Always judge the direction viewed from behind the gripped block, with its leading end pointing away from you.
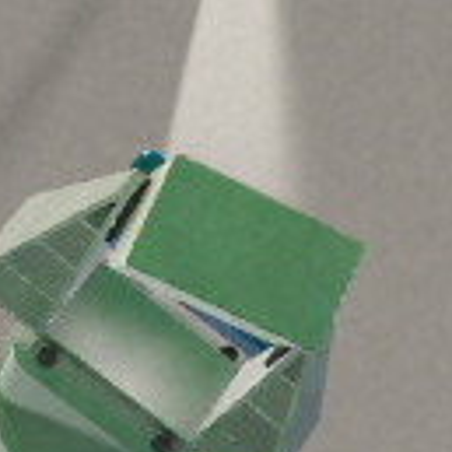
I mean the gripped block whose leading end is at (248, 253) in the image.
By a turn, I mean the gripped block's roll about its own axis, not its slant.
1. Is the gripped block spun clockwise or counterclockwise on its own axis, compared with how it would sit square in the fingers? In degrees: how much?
13° clockwise
